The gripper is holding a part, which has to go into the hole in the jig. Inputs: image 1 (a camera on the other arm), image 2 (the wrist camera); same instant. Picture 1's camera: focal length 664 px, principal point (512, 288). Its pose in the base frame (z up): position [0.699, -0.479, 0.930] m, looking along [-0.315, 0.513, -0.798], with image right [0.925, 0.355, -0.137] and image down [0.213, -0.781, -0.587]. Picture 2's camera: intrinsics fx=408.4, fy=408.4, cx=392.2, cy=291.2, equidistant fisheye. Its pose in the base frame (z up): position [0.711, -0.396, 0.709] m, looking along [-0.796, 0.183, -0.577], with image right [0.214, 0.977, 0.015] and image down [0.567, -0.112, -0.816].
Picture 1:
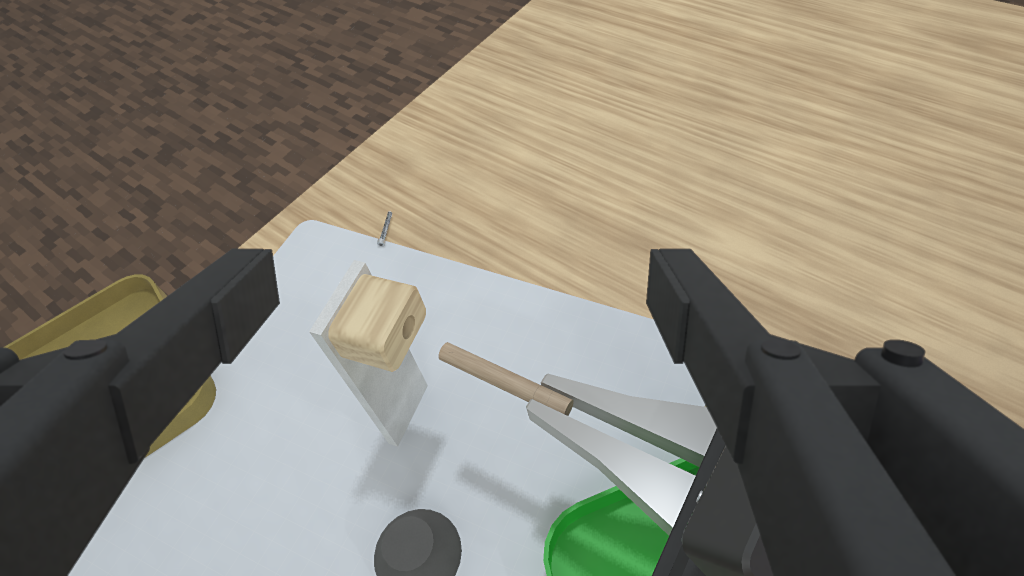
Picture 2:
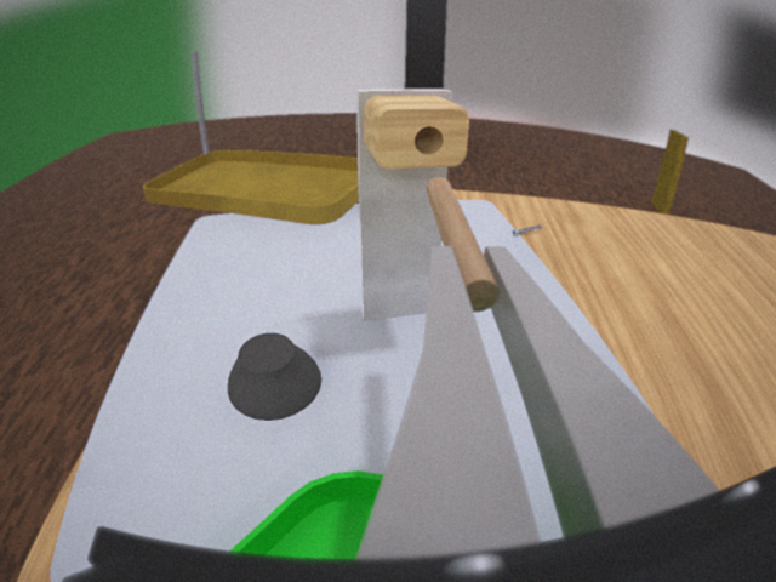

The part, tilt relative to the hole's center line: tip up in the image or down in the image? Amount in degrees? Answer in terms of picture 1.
up, 9°
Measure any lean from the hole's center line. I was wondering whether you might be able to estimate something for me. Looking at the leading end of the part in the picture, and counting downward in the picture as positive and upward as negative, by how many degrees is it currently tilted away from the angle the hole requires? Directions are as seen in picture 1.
-9°
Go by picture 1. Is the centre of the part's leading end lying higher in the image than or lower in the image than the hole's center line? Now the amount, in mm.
lower, 6.9 mm
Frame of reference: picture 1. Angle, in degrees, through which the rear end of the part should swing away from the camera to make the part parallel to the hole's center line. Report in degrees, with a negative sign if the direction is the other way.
4
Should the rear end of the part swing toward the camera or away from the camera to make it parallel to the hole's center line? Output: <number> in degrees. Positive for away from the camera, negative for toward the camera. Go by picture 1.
4
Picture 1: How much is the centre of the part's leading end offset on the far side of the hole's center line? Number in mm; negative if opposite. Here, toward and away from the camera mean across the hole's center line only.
13.7
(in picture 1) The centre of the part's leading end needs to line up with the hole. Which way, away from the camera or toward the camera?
toward
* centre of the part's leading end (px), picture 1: (444, 351)
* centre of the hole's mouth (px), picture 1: (408, 327)
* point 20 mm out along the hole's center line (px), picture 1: (445, 336)
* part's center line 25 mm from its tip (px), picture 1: (486, 370)
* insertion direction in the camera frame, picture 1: [-0.92, -0.21, 0.32]
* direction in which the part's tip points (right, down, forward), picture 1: [-0.85, -0.35, 0.39]
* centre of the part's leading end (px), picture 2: (438, 188)
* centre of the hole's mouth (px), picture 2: (428, 140)
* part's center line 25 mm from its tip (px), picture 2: (449, 216)
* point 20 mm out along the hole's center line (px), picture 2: (445, 154)
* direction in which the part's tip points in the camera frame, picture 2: [-0.05, -0.58, 0.81]
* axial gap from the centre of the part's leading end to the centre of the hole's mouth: 15.6 mm
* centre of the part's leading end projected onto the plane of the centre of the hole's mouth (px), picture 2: (426, 175)
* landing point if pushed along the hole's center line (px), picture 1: (416, 343)
